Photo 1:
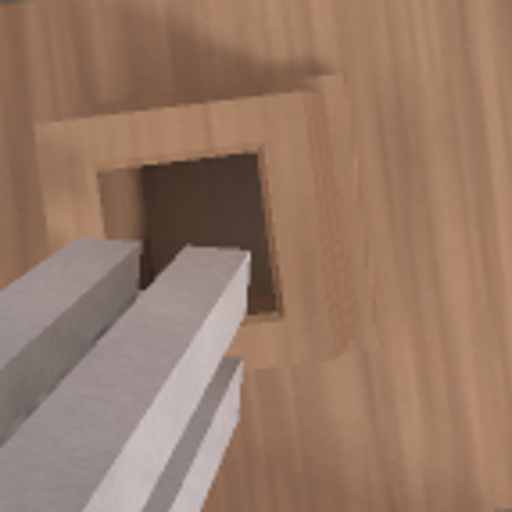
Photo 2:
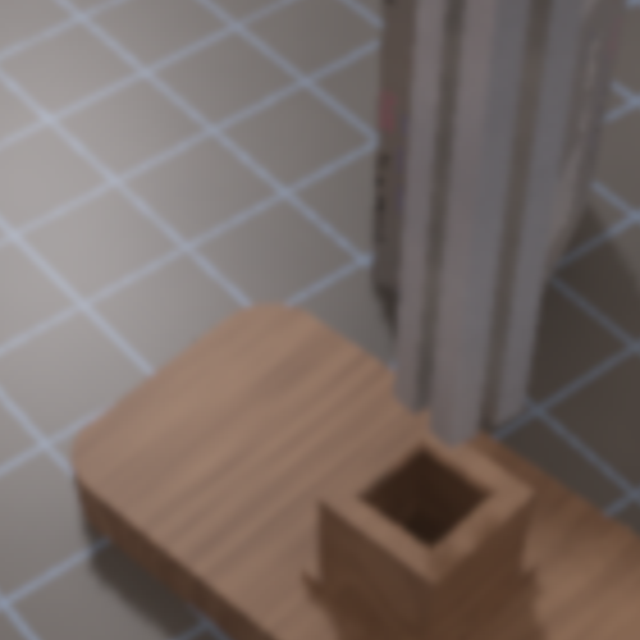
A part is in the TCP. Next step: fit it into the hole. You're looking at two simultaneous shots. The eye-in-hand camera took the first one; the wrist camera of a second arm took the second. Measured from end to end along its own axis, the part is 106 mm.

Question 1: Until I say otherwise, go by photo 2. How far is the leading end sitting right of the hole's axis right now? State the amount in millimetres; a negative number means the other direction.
4

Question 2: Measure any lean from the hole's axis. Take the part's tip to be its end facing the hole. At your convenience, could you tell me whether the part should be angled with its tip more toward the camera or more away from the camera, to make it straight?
Away

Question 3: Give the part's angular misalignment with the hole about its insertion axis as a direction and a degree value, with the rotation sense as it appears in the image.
clockwise 12 deg

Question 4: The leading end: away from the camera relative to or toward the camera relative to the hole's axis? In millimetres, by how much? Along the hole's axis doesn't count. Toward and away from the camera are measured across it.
Away, 5 mm

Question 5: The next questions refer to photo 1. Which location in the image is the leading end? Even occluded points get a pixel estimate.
[158, 329]

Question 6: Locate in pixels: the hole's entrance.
[185, 242]

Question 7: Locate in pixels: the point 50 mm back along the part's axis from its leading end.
[39, 483]

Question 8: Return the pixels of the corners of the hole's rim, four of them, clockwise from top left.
[94, 171], [255, 151], [275, 312], [115, 332]

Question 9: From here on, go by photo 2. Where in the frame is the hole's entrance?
[426, 495]

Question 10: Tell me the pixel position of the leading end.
[457, 403]

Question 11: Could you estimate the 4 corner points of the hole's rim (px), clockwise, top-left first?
[361, 496], [422, 444], [491, 493], [431, 547]

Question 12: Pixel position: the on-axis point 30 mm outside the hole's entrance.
[438, 375]

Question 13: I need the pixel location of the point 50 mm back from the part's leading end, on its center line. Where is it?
[485, 138]

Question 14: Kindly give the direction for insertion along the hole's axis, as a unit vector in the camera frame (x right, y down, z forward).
[0.03, 0.55, 0.84]

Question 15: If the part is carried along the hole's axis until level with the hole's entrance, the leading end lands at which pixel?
[449, 472]

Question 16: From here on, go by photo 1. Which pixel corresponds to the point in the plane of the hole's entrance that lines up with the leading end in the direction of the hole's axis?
[196, 307]
